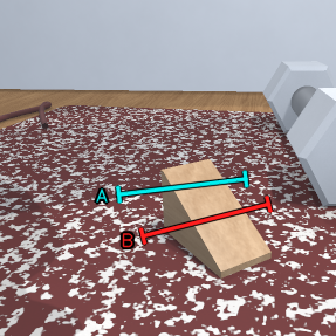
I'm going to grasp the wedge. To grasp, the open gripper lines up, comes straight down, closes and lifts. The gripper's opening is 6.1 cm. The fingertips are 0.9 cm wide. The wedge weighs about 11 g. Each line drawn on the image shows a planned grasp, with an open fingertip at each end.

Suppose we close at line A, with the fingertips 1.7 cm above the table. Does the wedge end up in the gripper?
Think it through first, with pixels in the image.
Open fingertips: [118, 194] and [245, 179]
Way in: clear.
The fingers overlap it by 1.2 cm from their tips.
They meet a corner or a slope.
That's too steep for friction to hold.
Answer: No
